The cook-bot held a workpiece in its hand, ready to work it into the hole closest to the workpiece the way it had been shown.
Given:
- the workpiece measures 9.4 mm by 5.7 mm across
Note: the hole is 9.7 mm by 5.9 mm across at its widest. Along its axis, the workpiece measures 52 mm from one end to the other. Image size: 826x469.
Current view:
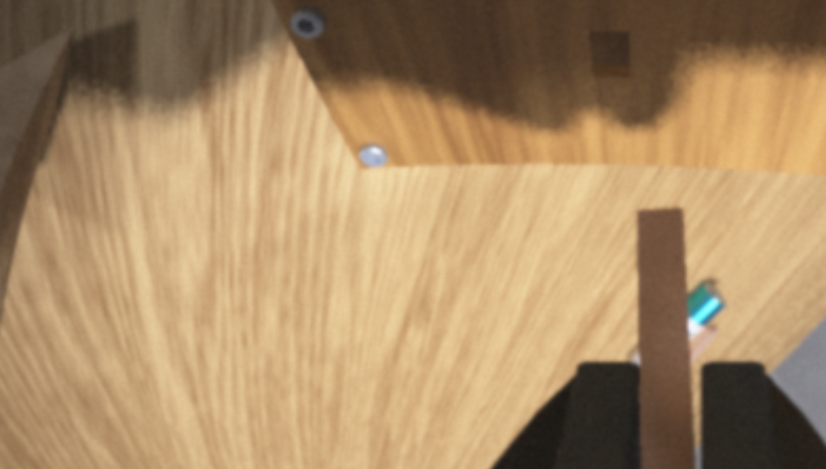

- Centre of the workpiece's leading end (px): [661, 226]
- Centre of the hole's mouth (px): [610, 55]
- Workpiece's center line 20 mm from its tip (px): [666, 372]
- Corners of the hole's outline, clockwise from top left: [589, 31], [629, 31], [630, 77], [592, 77]
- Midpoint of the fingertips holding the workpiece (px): [672, 416]
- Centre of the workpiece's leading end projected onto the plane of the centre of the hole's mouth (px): [667, 68]
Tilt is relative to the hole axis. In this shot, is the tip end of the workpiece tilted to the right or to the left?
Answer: It's tilted to the left.
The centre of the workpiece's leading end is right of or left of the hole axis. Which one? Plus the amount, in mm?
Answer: 9.0 mm right
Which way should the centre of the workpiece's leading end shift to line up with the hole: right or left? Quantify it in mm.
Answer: 9.0 mm left
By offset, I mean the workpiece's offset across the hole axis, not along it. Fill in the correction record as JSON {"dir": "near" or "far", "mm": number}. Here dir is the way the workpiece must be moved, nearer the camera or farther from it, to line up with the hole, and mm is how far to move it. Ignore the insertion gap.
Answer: {"dir": "near", "mm": 1.9}
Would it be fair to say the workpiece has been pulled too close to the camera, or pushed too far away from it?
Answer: pushed
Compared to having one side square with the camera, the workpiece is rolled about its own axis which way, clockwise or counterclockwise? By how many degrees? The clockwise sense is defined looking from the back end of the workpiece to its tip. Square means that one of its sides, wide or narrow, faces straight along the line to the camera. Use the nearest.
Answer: 2° counterclockwise
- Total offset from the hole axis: 9.2 mm
